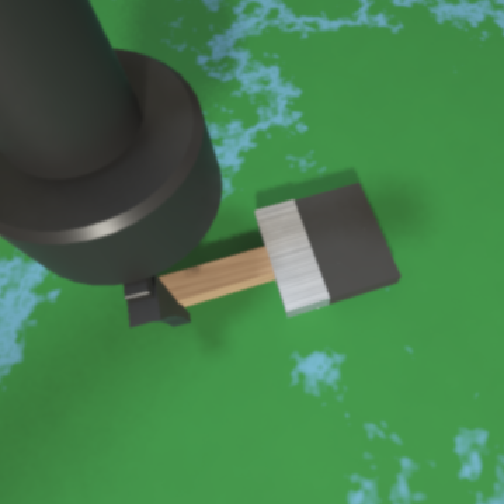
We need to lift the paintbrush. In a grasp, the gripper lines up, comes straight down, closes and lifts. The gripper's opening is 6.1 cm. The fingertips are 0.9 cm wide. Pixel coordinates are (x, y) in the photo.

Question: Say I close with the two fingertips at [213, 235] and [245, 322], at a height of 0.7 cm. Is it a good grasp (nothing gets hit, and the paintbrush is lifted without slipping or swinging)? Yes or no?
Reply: Yes
